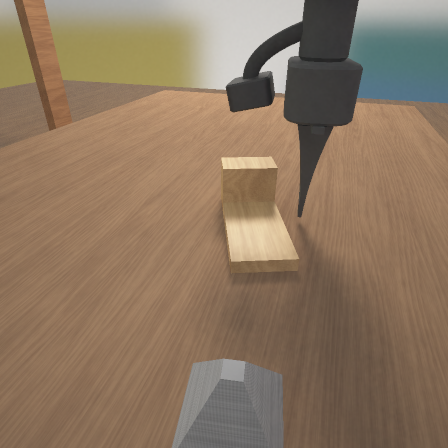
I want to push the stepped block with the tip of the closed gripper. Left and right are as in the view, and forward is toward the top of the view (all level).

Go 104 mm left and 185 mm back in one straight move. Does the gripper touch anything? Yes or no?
Yes
